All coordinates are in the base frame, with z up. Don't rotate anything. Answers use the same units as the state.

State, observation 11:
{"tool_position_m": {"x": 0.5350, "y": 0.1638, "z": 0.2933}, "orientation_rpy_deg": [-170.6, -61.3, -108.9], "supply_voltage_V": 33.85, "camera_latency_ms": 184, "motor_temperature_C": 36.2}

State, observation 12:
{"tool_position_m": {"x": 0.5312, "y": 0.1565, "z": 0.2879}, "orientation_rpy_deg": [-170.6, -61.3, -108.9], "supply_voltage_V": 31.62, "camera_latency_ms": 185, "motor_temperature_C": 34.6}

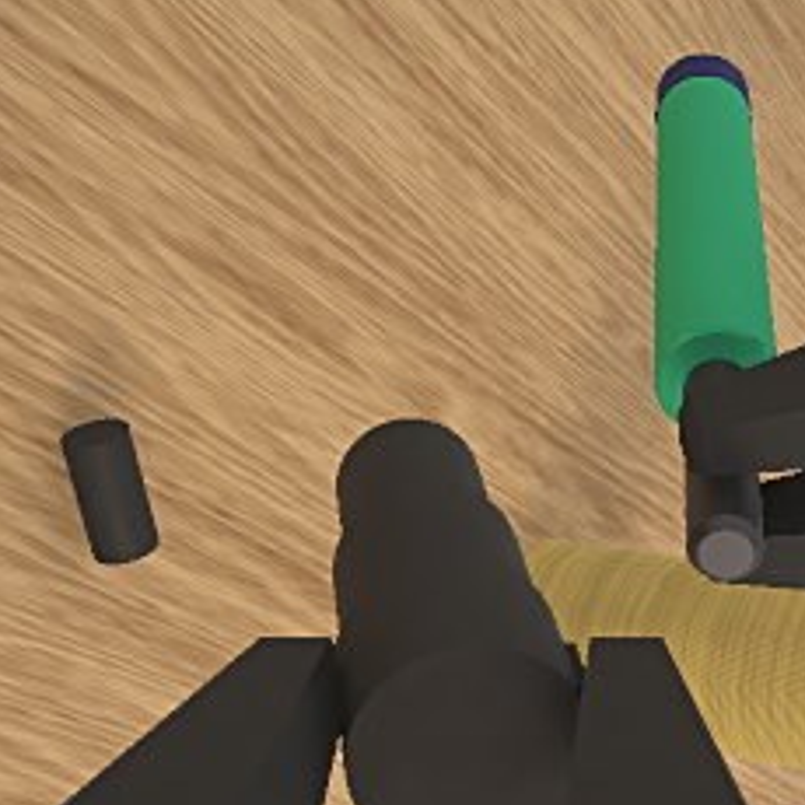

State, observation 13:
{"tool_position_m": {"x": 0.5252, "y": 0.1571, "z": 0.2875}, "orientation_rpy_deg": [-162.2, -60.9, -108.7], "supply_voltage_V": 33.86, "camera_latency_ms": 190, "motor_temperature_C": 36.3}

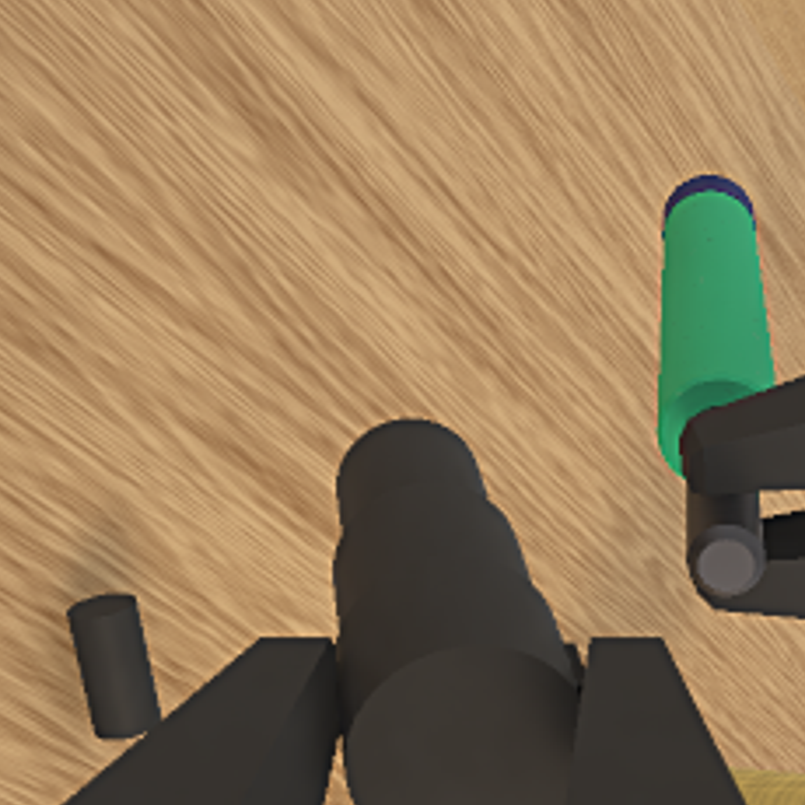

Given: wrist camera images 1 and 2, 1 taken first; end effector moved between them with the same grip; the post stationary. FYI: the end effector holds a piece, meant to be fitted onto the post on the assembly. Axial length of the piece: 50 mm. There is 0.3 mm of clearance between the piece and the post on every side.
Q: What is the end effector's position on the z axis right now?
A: 0.2875 m
